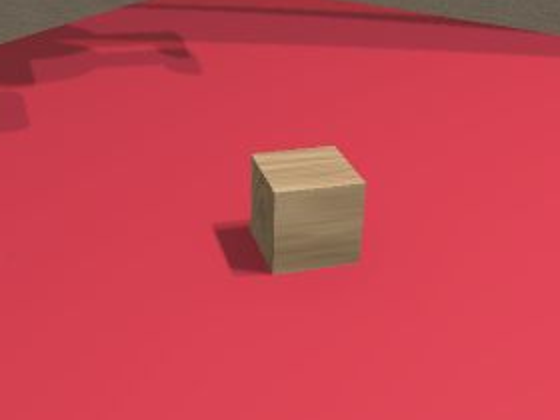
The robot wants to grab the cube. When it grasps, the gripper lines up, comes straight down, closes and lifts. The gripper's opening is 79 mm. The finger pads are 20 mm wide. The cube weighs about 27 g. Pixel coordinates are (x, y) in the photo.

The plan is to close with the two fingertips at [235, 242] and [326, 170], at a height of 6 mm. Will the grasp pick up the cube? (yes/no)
no
